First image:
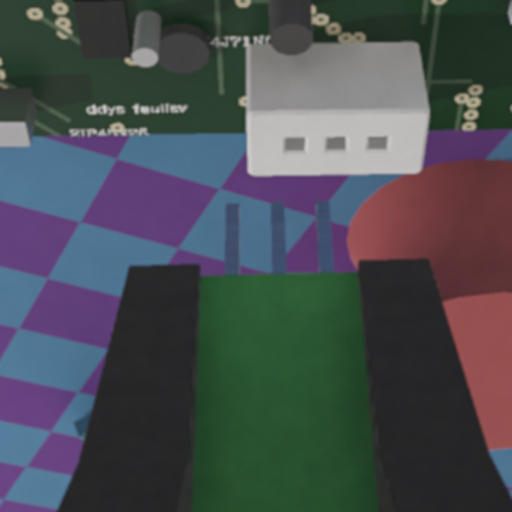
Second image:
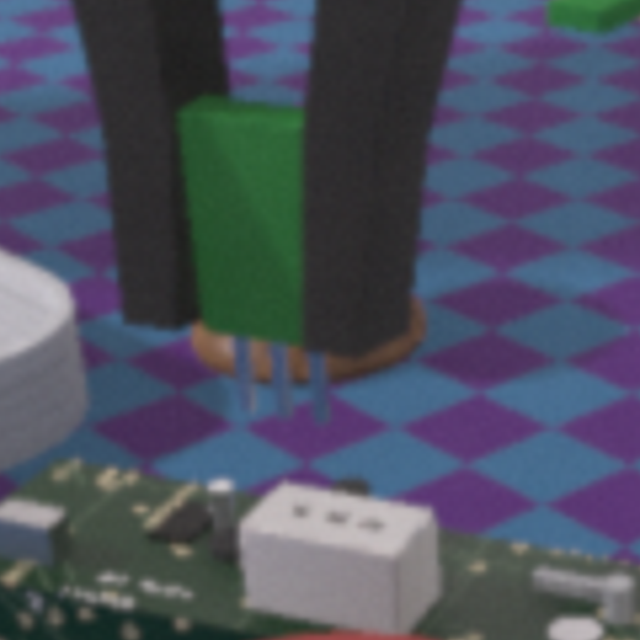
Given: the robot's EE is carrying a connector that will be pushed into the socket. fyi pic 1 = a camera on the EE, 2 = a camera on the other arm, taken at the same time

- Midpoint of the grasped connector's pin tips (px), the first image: [277, 206]
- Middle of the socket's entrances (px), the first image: [336, 145]
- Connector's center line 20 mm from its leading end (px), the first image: [281, 364]
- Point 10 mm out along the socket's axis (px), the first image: [341, 209]
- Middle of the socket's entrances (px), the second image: [337, 516]
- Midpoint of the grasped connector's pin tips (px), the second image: [285, 415]
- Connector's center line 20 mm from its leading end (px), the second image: [269, 263]
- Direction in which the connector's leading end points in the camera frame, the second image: [0.01, 0.84, 0.54]
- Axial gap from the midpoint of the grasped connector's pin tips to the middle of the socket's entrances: 11.5 mm
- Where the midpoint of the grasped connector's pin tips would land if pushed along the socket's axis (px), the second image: [293, 497]
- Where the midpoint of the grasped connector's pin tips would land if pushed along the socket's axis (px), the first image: [275, 131]
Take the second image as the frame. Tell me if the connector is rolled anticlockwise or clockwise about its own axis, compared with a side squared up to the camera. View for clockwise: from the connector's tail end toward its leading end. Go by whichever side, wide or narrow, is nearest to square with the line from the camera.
Clockwise
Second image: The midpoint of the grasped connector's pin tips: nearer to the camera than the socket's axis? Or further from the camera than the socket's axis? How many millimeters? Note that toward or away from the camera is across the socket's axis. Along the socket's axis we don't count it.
6.1 mm further
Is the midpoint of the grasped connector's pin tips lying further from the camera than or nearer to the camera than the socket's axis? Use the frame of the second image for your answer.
Further
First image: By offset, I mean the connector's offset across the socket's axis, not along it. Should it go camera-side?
No.
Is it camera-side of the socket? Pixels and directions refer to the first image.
Yes.
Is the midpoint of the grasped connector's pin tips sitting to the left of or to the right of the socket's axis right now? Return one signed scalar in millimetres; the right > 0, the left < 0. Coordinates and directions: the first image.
-7.3
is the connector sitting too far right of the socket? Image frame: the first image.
no
